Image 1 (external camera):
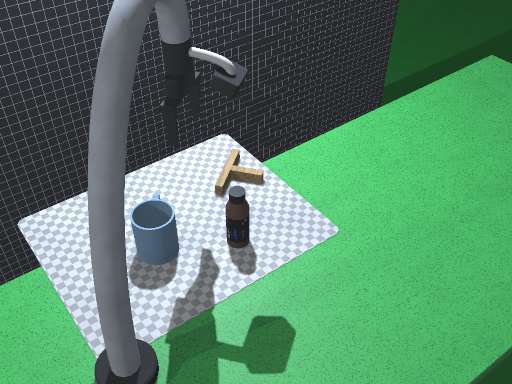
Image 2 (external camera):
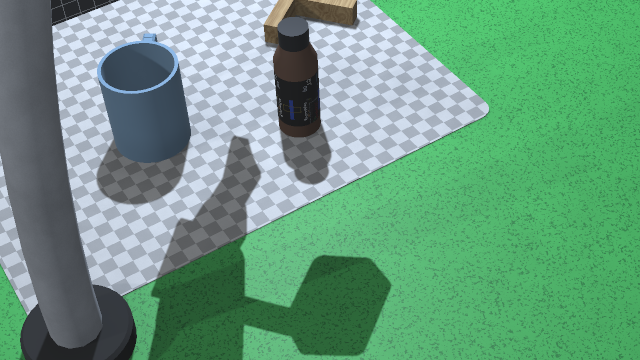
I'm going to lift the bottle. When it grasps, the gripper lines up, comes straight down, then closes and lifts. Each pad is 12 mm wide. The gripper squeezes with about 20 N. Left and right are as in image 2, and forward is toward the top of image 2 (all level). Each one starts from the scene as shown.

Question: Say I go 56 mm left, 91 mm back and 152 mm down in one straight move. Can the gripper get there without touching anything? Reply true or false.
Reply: false

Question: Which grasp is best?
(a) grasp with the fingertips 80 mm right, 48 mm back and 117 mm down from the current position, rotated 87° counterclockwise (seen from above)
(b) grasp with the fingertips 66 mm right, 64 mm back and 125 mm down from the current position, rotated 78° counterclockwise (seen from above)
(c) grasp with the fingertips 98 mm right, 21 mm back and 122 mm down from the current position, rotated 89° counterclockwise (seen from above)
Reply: (a)

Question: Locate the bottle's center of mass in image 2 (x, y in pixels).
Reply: (296, 82)

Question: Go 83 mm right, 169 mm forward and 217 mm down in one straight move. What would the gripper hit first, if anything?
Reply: The T-shaped wooden piece

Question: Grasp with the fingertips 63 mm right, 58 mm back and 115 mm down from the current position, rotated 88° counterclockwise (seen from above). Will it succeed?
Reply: No

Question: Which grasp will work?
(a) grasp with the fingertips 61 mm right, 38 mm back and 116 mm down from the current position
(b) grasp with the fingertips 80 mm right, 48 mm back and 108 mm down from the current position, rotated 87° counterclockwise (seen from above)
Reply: (b)

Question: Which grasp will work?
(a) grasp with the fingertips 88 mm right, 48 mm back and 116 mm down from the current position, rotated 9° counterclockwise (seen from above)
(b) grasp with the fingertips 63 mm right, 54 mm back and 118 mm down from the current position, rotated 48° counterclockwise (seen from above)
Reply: (a)
